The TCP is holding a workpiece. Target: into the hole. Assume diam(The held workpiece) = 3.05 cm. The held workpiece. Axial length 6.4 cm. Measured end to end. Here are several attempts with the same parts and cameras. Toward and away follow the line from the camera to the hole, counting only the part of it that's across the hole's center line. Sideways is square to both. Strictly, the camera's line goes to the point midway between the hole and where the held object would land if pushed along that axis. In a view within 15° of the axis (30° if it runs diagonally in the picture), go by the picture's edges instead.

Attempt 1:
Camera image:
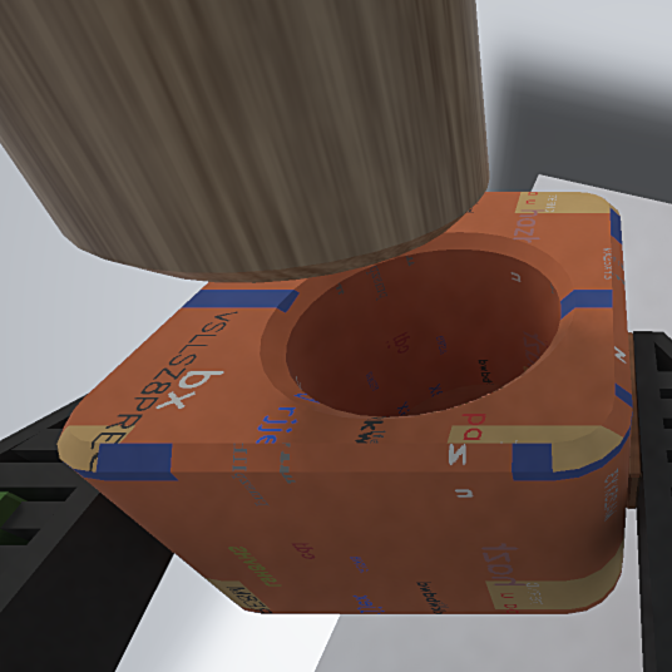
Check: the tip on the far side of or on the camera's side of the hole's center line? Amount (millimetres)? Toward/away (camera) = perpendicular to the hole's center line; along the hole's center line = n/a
4.1 mm to the camera's side
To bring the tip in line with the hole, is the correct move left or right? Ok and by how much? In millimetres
7.1 mm right
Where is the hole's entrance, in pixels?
(427, 304)

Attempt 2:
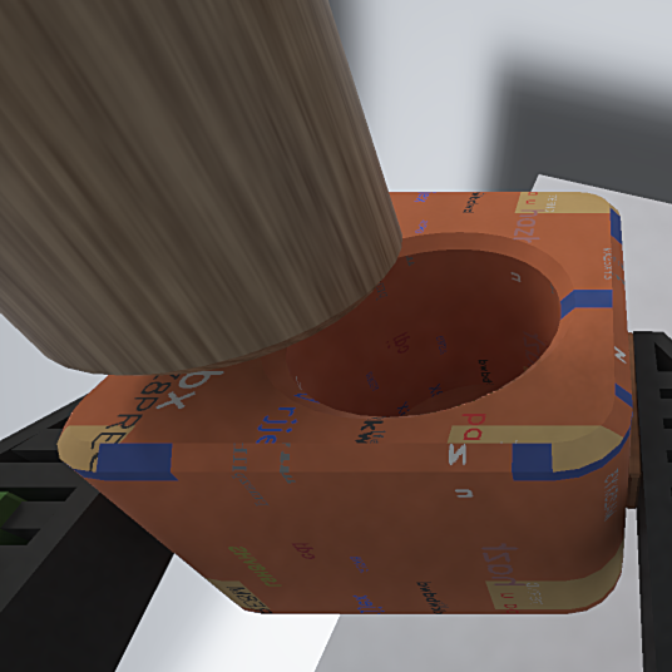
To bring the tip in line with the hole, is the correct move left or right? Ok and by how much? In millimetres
15.4 mm right
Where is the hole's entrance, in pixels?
(427, 304)

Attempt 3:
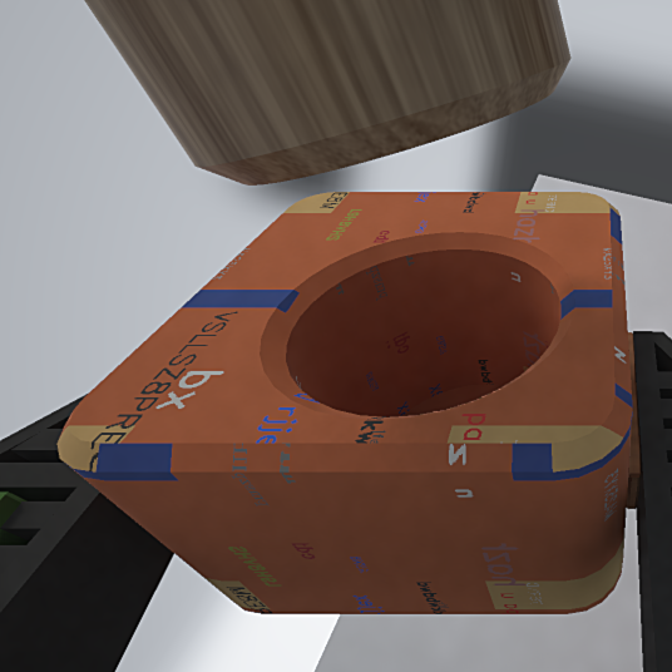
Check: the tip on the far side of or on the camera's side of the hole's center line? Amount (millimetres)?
4.2 mm to the camera's side
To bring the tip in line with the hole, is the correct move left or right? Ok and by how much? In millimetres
2.5 mm left
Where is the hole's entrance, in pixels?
(427, 304)

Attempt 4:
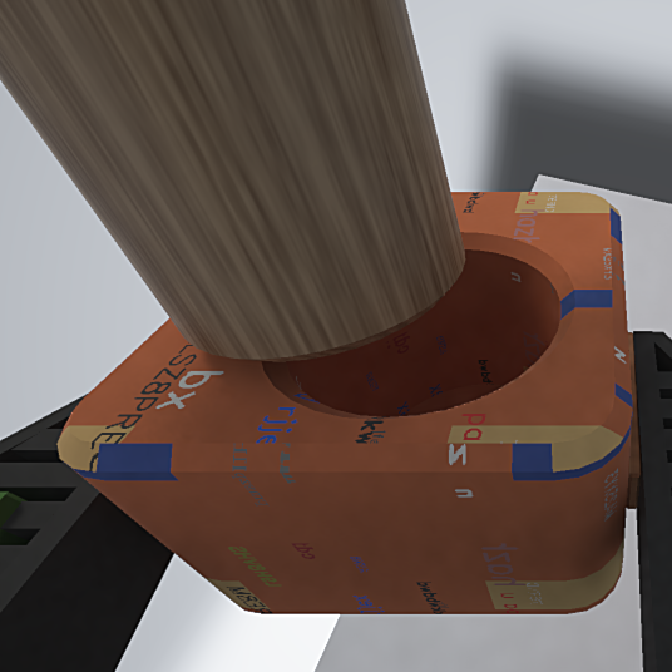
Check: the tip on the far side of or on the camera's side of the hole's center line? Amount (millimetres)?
6.3 mm to the far side
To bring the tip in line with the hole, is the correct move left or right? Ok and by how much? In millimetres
8.6 mm right
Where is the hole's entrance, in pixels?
(427, 304)

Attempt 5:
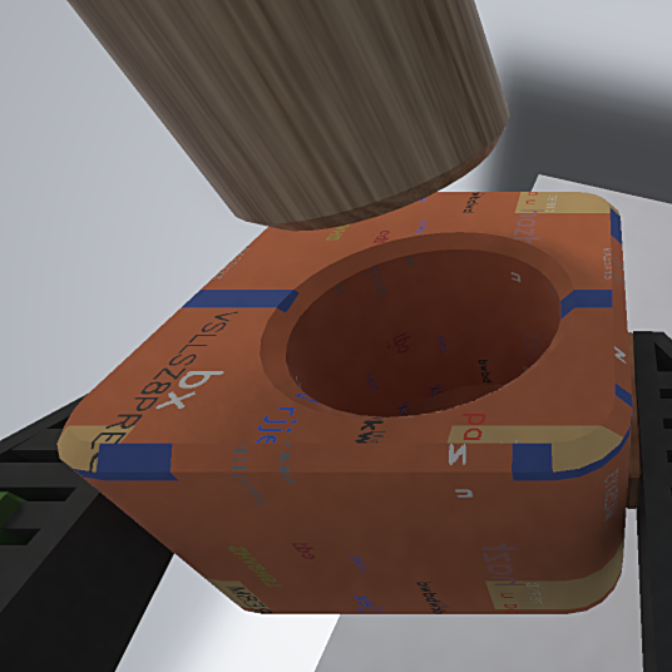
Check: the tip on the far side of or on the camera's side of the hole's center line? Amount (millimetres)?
8.2 mm to the far side
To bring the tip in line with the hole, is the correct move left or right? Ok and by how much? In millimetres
0.3 mm right
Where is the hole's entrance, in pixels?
(427, 304)

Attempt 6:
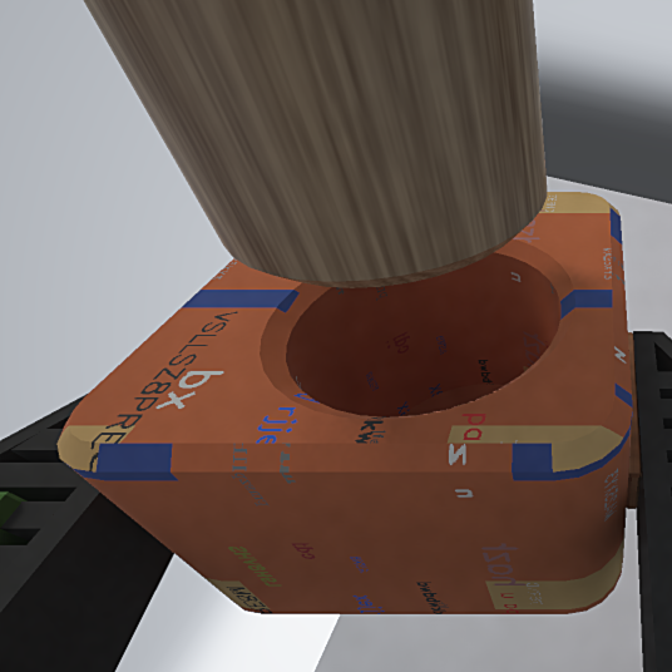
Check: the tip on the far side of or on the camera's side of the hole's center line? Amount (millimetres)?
0.0 mm
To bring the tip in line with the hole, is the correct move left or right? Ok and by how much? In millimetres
0.0 mm
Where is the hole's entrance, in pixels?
(427, 304)

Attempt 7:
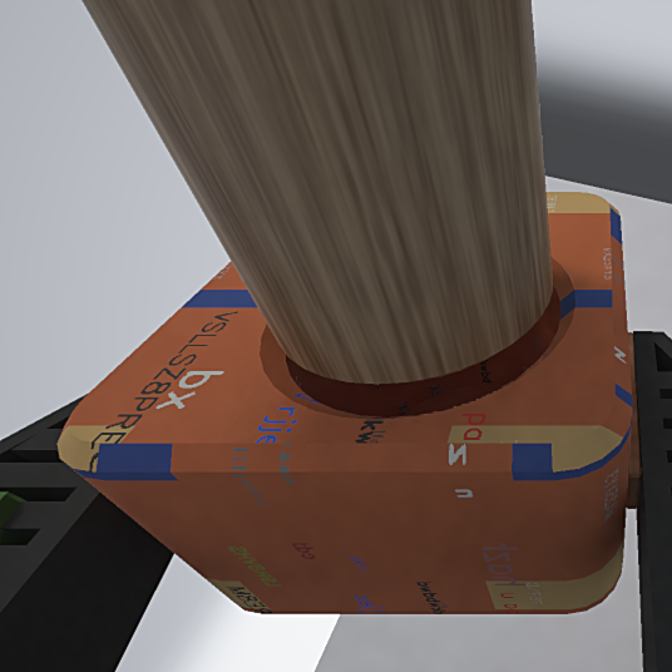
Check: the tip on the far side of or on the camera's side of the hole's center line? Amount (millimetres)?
0.1 mm to the far side
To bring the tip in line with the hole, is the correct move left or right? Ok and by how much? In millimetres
0.1 mm right
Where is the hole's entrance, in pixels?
(427, 304)

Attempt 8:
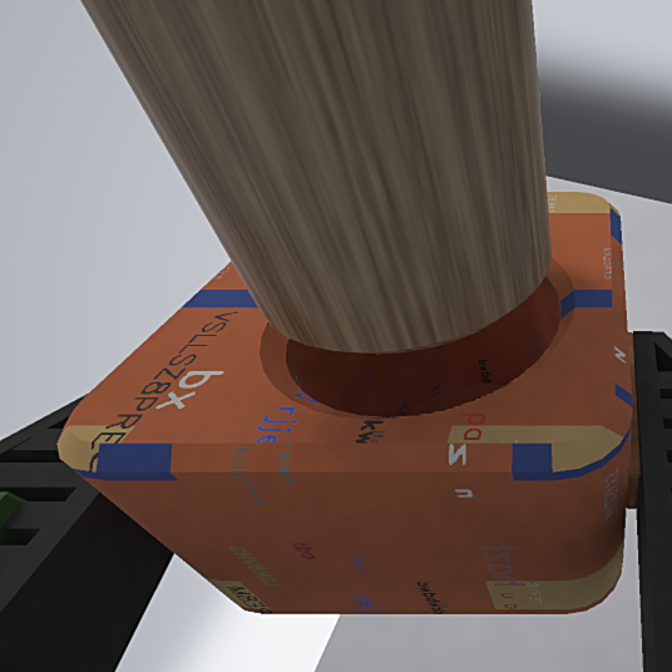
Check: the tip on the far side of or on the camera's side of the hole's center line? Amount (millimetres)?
0.0 mm
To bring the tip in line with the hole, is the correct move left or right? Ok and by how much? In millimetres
0.0 mm
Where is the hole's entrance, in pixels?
(427, 304)
